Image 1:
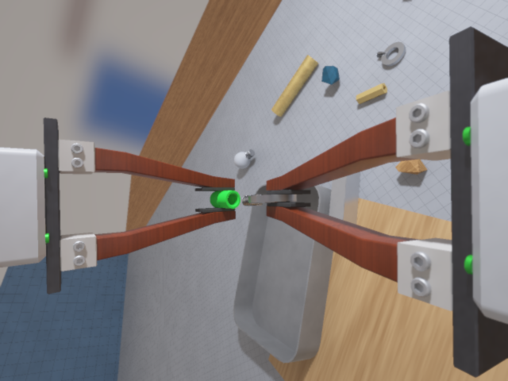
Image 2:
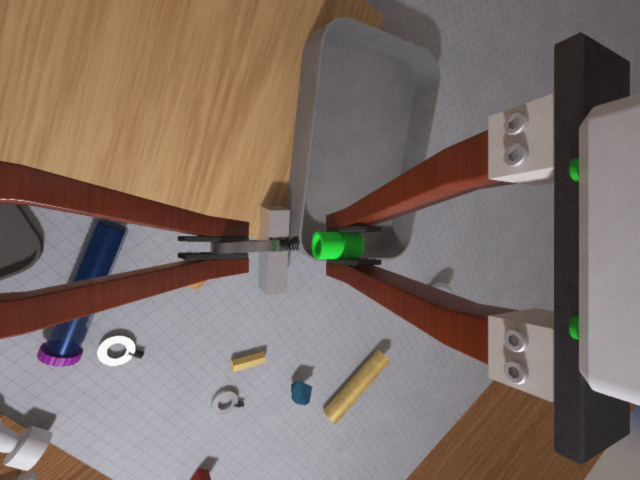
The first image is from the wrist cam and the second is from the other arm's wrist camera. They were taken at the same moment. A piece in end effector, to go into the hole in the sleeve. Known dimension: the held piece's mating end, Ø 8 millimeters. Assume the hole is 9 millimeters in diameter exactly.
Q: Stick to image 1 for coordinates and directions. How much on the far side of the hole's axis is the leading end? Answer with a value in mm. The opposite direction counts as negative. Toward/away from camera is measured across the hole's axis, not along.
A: +5.3
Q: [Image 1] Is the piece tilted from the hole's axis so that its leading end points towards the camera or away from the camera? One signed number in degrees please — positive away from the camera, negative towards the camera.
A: -8
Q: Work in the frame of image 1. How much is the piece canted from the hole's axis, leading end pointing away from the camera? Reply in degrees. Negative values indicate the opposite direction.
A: -8
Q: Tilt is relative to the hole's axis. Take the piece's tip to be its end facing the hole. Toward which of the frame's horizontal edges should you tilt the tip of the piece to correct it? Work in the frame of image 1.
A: Toward the top edge
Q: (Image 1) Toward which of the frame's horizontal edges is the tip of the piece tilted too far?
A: Toward the bottom edge
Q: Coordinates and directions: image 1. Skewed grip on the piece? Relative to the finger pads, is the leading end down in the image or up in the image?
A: down
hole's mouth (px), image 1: [233, 199]
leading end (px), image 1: [245, 200]
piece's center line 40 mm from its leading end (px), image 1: [289, 198]
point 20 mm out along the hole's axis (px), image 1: [250, 199]
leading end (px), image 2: [298, 243]
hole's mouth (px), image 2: [316, 245]
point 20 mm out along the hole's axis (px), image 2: [278, 245]
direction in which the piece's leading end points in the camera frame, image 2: [0.96, -0.05, 0.28]
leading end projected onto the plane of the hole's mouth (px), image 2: [312, 243]
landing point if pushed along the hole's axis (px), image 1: [238, 200]
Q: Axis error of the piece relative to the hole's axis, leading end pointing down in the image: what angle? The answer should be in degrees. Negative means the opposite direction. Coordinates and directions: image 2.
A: -3
